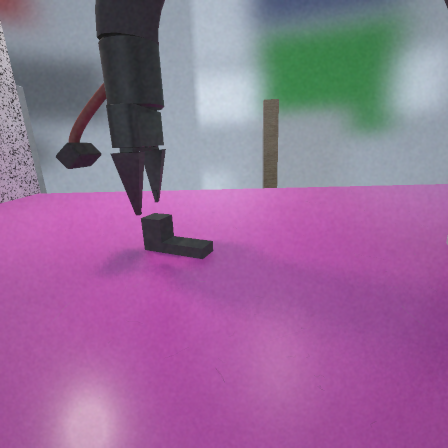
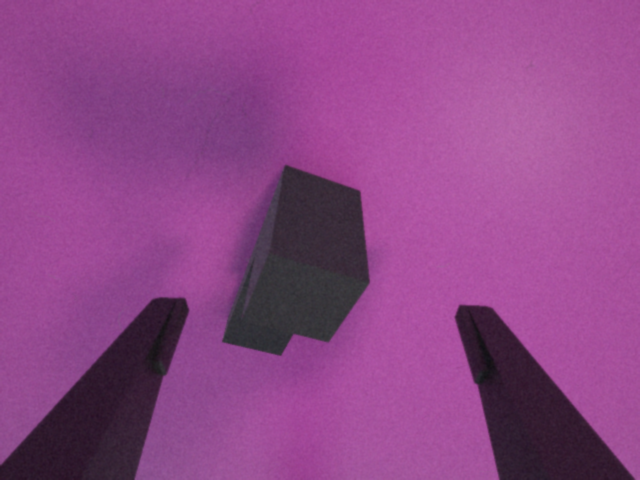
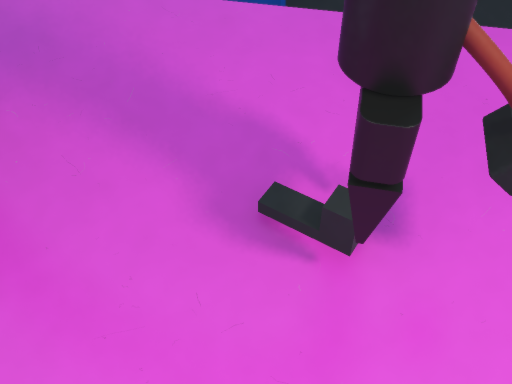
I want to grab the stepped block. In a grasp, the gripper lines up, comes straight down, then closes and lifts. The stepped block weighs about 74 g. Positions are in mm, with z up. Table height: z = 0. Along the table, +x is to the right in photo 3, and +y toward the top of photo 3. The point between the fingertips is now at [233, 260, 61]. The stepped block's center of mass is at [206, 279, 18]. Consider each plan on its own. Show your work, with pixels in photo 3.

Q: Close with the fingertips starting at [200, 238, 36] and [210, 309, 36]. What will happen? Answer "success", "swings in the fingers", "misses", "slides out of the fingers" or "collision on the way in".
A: Open fingertips: [324, 241] and [328, 179]
Their height above the table: 36 mm
Way in: clear.
The fingers overlap it by 13 mm from their tips.
They meet a corner or a slope.
That's too steep for friction to hold.
Answer: slides out of the fingers

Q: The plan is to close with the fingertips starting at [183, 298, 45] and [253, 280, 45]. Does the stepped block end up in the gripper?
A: Open fingertips: [299, 181] and [379, 195]
Their height above the table: 45 mm
Way in: clear.
The fingers overlap it by 4 mm from their tips.
They meet a corner or a slope.
That's too steep for friction to hold.
Answer: No

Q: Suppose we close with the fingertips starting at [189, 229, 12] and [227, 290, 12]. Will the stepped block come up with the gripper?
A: Open fingertips: [309, 265] and [345, 211]
Their height above the table: 12 mm
Way in: clear.
The fingers overlap it by 38 mm from their tips.
Width at the pads: 31 mm
Once gripped, the pads press on it about 5° from head-on.
Weight: about 74 g
Center of mass: [324, 216], 12 mm horizontally from the middle of where it's gripped
The pads can hold that.
Answer: Yes.

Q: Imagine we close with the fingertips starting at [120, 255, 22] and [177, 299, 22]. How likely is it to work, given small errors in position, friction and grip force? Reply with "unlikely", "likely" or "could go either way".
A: Open fingertips: [229, 235] and [291, 197]
Their height above the table: 22 mm
Way in: clear.
Between the pads: nothing. They close 7 mm short of it.
Answer: unlikely

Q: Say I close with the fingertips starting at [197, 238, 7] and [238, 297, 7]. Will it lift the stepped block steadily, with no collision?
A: Open fingertips: [317, 260] and [355, 208]
Their height above the table: 7 mm
Way in: clear.
The fingers overlap it by 42 mm from their tips.
Width at the pads: 30 mm
Once gripped, the pads press on it head-on.
Weight: about 74 g
Center of mass: [324, 216], 16 mm horizontally from the middle of where it's gripped
The pads can hold that.
Answer: Yes
